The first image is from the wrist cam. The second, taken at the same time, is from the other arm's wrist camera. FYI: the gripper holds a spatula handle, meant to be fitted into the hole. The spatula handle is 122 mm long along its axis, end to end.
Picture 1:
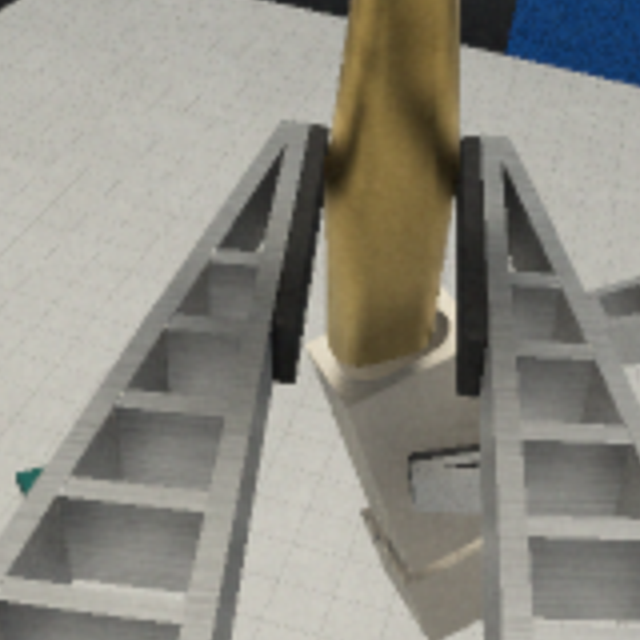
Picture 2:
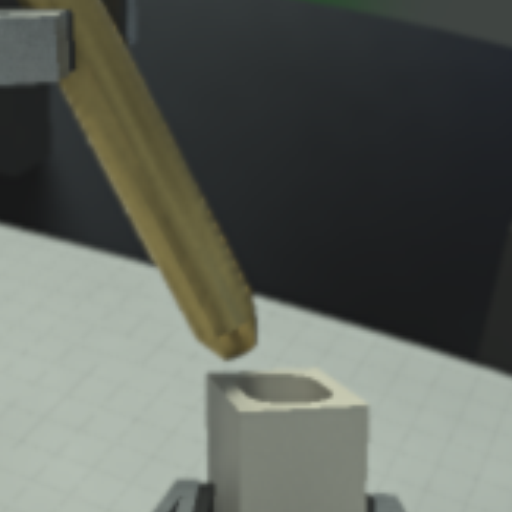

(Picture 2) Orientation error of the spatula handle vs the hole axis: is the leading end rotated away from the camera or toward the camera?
away

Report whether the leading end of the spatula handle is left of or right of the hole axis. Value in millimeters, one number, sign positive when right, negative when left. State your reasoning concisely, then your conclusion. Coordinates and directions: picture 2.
Leading end at (239, 345), hole at (282, 387)
Gap along the axis ≈ 4.6 mm
Pushed straight in, it lands at (239, 384)
Its miss has a component of 43.4 px left
Scale that way ≈ 8.63 px/mm
Offset = 43.4 / 8.63 = 5.0 mm
=> -5.0

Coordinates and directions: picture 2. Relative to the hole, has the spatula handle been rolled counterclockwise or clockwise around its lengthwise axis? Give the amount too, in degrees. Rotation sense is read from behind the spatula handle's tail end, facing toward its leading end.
10° clockwise

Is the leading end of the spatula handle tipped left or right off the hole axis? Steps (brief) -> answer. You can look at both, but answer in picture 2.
Leading end at (239, 345)
30 mm back along its center line: (118, 113)
If it were straight, that would be at (239, 84)
The difference has a component of 117.4 px left
At about 9.15 px/mm, that's 117.4 / 9.15 = 12.8 mm
Its tail end leans asin(12.8 / 30) = 25° that way, so its leading end points right
=> right

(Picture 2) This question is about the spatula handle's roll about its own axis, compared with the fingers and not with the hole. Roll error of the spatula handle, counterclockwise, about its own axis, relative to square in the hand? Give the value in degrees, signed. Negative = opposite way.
+21

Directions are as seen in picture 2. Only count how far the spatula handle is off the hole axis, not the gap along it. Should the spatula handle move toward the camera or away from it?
toward
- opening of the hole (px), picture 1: (393, 341)
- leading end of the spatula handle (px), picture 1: (379, 345)
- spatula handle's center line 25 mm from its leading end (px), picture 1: (386, 250)
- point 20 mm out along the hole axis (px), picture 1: (354, 222)
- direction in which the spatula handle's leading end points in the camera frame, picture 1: [-0.04, 0.56, 0.83]
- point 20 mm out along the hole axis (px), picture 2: (284, 213)
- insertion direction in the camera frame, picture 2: [-0.01, 0.94, 0.34]
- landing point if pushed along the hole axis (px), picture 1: (388, 371)

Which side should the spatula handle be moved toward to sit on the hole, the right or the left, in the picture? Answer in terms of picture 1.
right

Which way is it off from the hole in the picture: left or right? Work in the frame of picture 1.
Left
